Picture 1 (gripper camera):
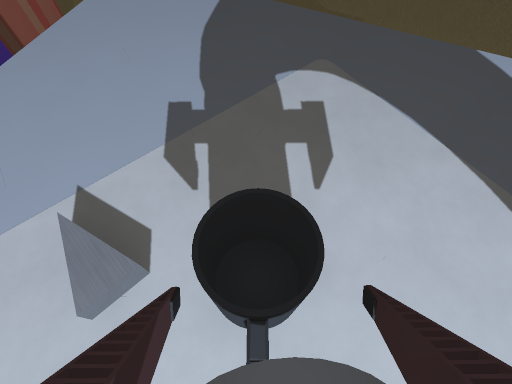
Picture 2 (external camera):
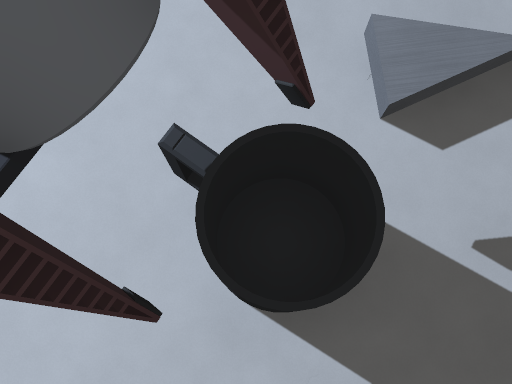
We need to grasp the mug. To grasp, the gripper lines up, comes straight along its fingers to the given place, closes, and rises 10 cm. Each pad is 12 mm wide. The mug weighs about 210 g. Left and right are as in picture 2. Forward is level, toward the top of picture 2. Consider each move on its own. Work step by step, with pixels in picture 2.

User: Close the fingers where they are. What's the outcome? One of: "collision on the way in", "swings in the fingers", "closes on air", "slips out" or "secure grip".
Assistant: Open fingertips: [156, 307] and [300, 107]
Their height above the table: 72 mm
Way in: clear.
The fingers overlap it by 22 mm from their tips.
Width at the pads: 60 mm
Once gripped, the pads press on it head-on.
Weight: about 210 g
Center of mass: [273, 224]
The pads can hold that.
Answer: secure grip

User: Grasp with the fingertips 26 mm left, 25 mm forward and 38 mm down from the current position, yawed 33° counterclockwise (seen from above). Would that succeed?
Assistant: Open fingertips: [175, 275] and [188, 69]
Their height above the table: 33 mm
Way in: clear.
The fingers overlap it by 15 mm from their tips.
Width at the pads: 14 mm
Once gripped, the pads press on it head-on.
Weight: about 210 g
Center of mass: [273, 224]
The pads can hold that.
Answer: Yes.

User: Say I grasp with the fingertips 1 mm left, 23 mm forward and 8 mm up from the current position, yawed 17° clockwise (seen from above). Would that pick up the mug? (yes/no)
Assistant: Open fingertips: [124, 222] and [325, 75]
Their height above the table: 80 mm
Way in: clear.
The fingers overlap it by 3 mm from their tips.
They meet a corner or a slope.
That's too steep for friction to hold.
Answer: no

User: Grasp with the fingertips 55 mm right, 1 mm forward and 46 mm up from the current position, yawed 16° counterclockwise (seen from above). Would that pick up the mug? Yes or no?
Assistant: Open fingertips: [334, 321] and [418, 44]
Their height above the table: 118 mm
Way in: clear.
Between the pads: nothing. They close 38 mm to the side of it.
Answer: No

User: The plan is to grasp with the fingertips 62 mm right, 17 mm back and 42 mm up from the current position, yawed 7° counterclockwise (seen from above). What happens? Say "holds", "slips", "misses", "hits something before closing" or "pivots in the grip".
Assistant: Open fingertips: [331, 366] and [461, 104]
Their height above the table: 114 mm
Way in: clear.
Between the pads: nothing. They close 33 mm to the side of it.
Answer: misses
